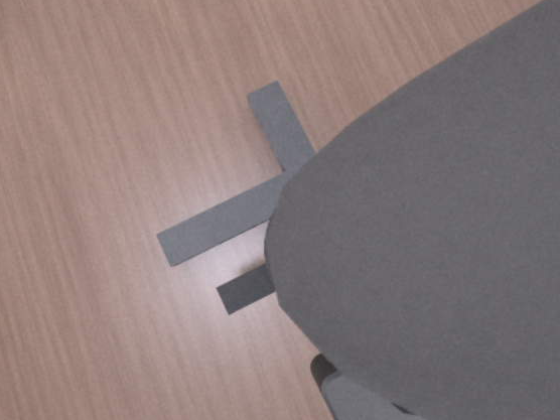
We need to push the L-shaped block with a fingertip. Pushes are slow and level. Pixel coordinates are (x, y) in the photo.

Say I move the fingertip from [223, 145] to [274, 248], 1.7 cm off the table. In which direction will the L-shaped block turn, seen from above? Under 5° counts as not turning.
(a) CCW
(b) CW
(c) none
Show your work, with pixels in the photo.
In the photo, it goes mostly down.
The center of mass is at [257, 183].
The push's line passes left of the center of mass.
Pushing down, left of the center of mass, turns it counterclockwise.
Answer: a
